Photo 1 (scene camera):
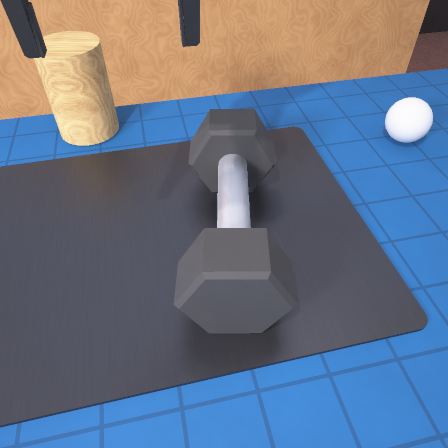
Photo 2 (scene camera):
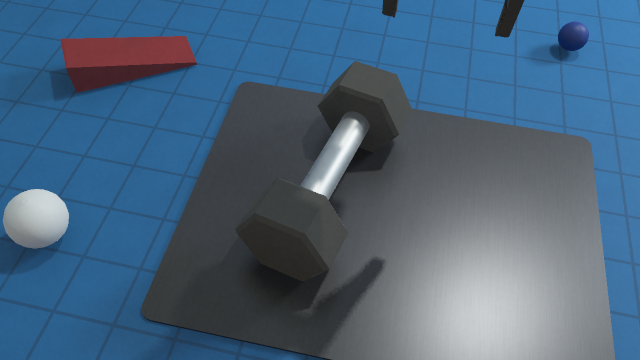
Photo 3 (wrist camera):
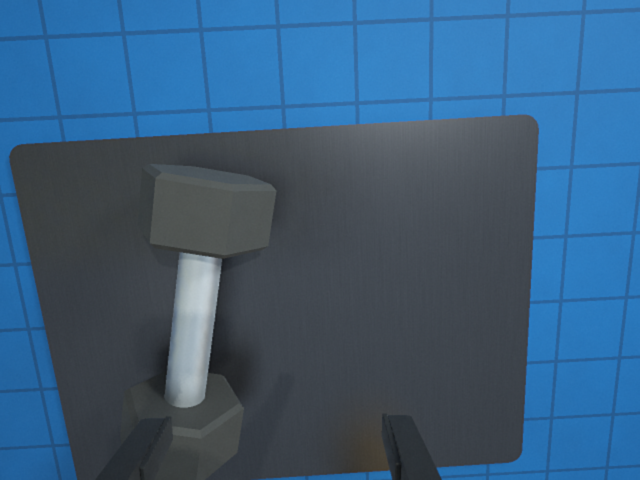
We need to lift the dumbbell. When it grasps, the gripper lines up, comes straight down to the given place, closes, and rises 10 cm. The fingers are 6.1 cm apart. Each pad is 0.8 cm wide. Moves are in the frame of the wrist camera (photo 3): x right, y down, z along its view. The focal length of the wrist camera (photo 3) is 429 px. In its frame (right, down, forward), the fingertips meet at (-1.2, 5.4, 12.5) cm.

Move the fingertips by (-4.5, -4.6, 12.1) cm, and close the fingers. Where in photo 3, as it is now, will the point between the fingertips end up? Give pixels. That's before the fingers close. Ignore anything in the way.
(220, 255)

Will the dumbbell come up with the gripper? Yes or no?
No
